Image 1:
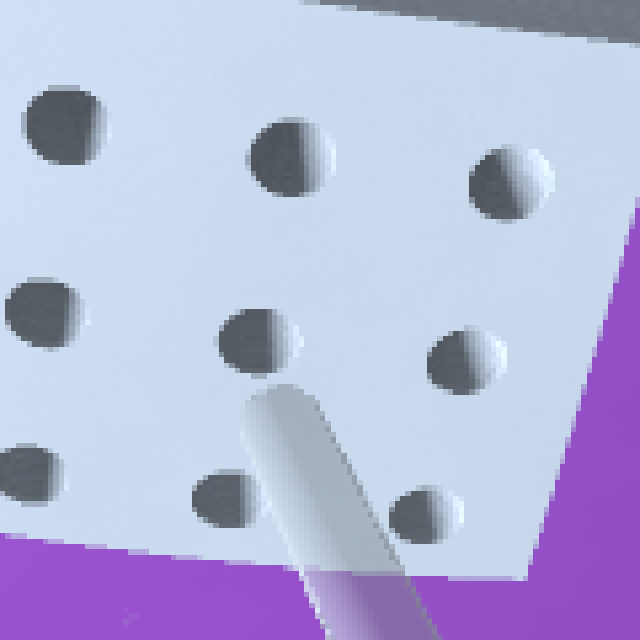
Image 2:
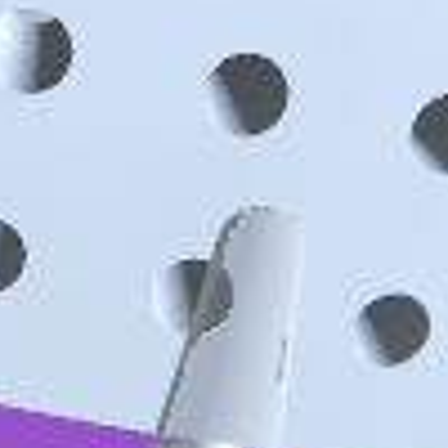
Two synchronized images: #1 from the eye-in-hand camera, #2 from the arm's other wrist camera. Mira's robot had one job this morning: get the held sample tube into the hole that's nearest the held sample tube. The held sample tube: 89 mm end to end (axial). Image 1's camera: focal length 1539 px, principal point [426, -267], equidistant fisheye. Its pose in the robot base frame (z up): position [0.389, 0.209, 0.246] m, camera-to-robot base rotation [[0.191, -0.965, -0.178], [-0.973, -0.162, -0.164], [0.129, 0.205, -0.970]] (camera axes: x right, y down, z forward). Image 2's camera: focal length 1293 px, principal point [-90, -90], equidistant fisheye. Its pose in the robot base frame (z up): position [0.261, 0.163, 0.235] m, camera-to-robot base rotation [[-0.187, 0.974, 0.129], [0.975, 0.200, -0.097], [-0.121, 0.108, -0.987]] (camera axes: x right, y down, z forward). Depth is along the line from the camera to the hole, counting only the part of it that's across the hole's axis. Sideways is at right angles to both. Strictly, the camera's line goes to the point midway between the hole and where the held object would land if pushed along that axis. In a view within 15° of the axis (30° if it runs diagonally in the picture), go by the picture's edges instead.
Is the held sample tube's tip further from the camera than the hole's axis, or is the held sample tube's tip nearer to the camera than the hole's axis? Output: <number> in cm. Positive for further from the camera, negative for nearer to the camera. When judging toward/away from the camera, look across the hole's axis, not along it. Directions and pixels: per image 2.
0.6
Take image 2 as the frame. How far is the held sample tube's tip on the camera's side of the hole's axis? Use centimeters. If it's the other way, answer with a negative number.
-0.6
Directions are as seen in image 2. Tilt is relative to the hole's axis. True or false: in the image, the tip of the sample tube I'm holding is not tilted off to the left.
True
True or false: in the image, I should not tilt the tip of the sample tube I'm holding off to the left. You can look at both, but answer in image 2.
False
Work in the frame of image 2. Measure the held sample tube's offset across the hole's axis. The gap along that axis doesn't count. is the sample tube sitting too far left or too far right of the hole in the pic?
too far left
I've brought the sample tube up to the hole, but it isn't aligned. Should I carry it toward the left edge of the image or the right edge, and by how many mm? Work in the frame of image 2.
The right edge, 5 mm
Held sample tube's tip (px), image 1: [277, 416]
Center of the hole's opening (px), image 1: [258, 342]
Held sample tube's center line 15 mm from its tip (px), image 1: [321, 510]
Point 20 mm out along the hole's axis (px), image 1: [266, 450]
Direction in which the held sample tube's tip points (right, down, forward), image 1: [-0.34, -0.19, 0.92]
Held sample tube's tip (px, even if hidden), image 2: [261, 244]
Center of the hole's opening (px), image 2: [246, 95]
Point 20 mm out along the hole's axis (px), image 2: [274, 148]
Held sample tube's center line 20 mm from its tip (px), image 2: [241, 335]
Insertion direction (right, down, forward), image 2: [0.12, -0.11, 0.99]
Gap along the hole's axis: 2.4 cm
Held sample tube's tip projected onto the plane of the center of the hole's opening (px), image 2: [230, 164]
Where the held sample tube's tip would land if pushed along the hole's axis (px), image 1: [267, 284]
